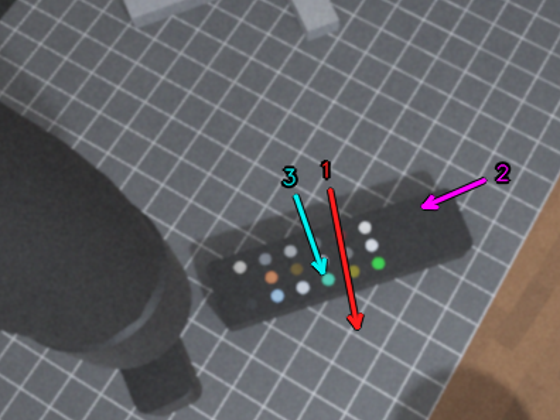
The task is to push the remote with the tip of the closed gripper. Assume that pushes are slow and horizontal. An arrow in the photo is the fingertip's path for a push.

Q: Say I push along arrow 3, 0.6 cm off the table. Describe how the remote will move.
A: It slides, and turns counterclockwise by about 20° (seen from above).
